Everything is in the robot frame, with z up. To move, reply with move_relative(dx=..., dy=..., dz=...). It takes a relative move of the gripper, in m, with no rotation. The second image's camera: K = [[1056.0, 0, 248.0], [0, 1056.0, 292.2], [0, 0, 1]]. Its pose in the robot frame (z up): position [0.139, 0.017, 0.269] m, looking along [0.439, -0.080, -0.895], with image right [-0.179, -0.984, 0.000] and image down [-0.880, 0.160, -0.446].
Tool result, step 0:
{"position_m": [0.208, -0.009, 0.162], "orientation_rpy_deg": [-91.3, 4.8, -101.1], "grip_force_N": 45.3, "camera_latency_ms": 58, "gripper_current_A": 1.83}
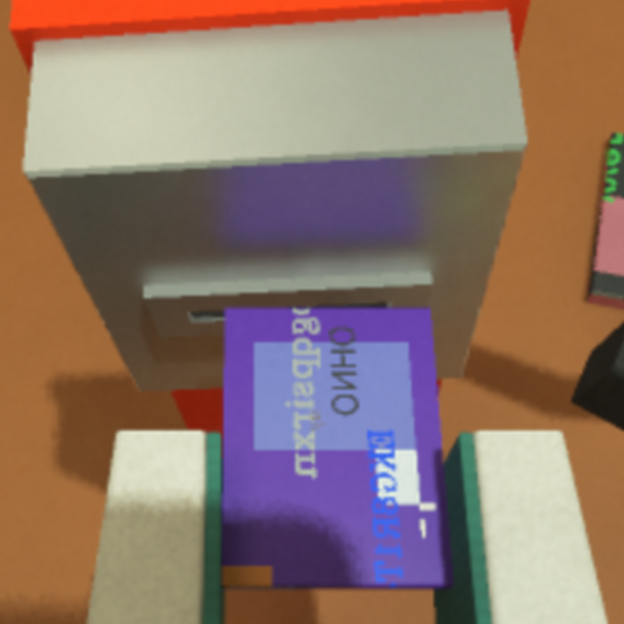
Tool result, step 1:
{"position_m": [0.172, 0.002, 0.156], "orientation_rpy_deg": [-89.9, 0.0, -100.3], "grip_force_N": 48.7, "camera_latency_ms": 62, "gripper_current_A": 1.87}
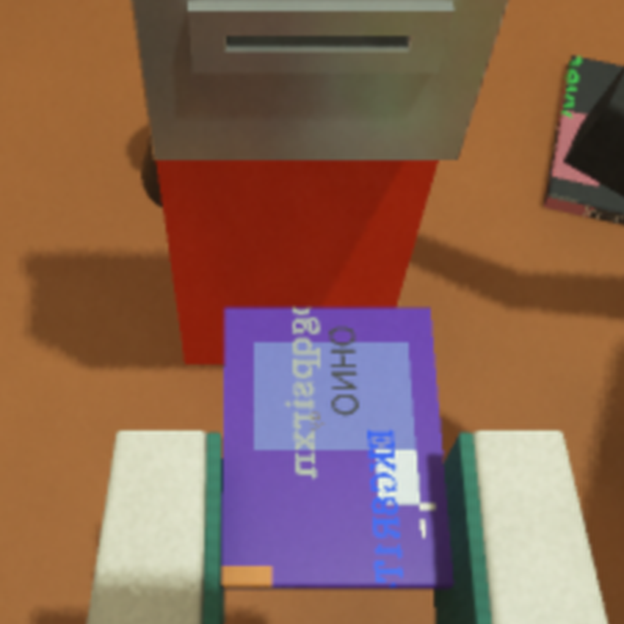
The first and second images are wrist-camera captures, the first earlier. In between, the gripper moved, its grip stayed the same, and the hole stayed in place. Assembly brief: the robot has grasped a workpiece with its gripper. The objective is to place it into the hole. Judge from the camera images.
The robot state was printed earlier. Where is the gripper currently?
[0.172, 0.002, 0.156]

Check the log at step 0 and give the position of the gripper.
[0.208, -0.009, 0.162]

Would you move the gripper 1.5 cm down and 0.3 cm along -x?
move_relative(dx=-0.003, dy=0.000, dz=-0.015)
